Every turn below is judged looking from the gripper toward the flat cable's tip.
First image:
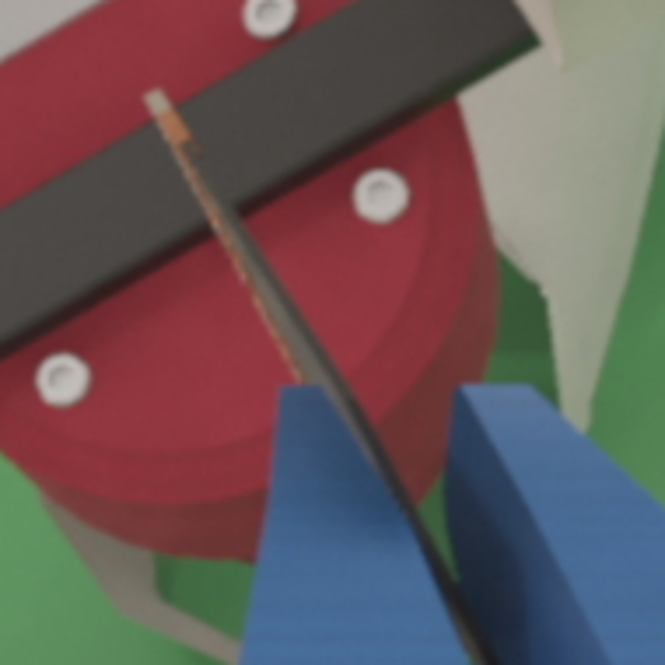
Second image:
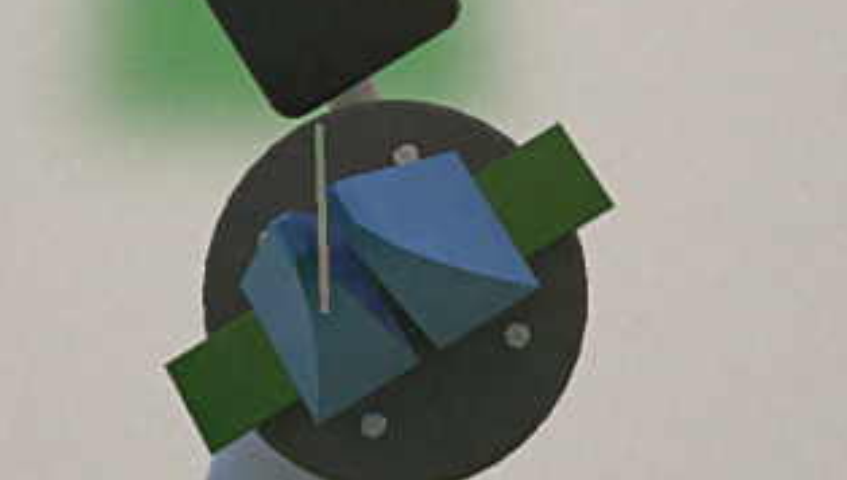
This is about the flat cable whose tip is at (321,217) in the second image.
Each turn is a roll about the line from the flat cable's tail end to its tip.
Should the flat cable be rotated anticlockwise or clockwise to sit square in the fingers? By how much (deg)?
29° clockwise
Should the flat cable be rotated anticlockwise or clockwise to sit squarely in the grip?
Clockwise
